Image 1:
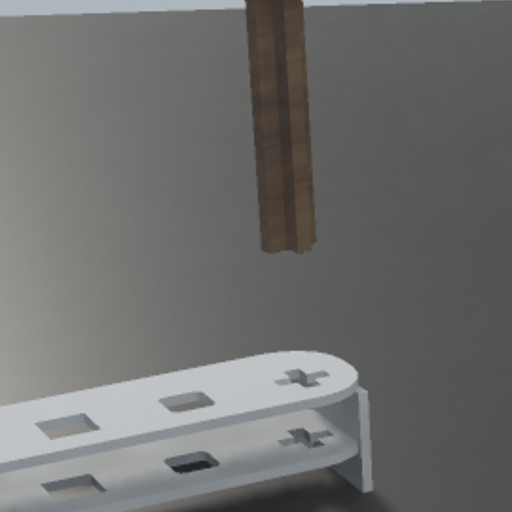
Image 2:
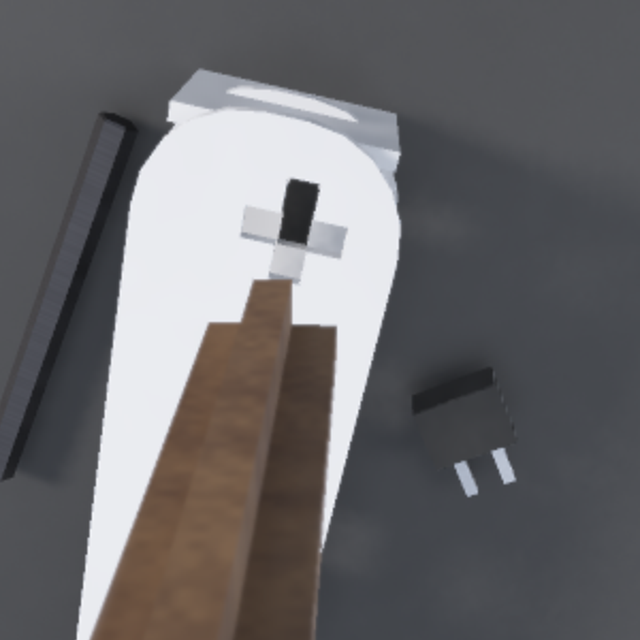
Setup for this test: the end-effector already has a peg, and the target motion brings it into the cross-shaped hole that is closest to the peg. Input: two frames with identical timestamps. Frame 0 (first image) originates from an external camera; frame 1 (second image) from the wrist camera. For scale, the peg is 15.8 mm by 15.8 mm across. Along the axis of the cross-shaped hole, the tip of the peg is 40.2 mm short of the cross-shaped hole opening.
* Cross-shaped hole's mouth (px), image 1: [302, 378]
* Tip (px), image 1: [289, 246]
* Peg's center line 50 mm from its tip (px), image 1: [278, 72]
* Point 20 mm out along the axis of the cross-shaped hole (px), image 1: [298, 312]
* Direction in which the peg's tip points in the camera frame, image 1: [0.06, 0.92, 0.38]
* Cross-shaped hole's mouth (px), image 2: [293, 232]
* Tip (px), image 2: [273, 340]
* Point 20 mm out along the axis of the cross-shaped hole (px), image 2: [284, 274]
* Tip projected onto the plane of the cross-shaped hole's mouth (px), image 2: [293, 243]
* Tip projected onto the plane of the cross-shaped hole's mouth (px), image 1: [297, 379]
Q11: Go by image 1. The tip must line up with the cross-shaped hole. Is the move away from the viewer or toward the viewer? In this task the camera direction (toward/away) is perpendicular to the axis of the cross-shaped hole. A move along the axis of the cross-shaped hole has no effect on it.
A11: Away
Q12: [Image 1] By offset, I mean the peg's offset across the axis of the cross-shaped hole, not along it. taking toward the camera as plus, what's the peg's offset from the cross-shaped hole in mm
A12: +1 mm
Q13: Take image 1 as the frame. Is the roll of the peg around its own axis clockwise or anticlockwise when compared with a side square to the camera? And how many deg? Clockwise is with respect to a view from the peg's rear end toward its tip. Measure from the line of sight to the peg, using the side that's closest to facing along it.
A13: Anticlockwise, 34 degrees
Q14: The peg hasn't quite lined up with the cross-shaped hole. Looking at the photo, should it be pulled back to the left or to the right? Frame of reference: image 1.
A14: It should be pulled back to the right.
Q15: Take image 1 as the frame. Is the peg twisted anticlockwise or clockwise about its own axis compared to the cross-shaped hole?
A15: Anticlockwise
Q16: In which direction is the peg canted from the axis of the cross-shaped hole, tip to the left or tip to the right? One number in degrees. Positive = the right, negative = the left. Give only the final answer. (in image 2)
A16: 0
